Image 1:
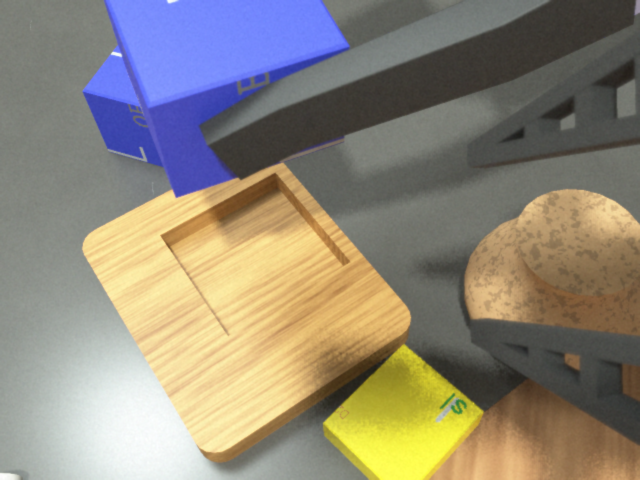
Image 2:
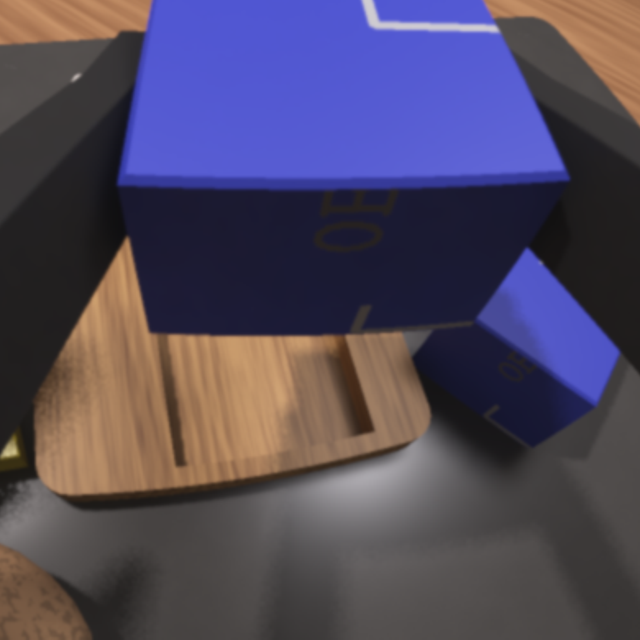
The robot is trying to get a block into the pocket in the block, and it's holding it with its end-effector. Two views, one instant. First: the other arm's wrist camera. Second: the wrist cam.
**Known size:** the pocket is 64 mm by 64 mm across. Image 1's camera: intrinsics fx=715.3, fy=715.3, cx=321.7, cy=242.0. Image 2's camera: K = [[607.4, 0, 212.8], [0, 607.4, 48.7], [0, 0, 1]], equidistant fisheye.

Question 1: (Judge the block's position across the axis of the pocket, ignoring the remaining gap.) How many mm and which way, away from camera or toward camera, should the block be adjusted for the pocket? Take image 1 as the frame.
1.8 mm away from the camera.
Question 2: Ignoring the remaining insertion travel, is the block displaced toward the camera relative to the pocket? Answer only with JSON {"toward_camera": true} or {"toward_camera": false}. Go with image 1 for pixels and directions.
{"toward_camera": true}
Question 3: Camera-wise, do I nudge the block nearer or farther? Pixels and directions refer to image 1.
farther
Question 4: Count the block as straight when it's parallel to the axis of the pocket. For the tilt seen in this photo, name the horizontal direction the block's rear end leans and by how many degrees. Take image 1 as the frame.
Right, 2°
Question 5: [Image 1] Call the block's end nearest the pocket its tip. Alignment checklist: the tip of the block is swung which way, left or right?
left
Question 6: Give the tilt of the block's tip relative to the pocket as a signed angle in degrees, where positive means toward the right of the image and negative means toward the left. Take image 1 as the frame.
-2°
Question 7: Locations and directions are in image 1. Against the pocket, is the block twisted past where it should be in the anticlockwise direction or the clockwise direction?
clockwise
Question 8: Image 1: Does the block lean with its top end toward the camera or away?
toward
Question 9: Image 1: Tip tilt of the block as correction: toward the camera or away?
As correction, the tip should be tilted 4° toward the camera.
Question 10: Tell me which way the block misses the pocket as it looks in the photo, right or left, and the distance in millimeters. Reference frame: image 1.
Right, 3.4 millimeters
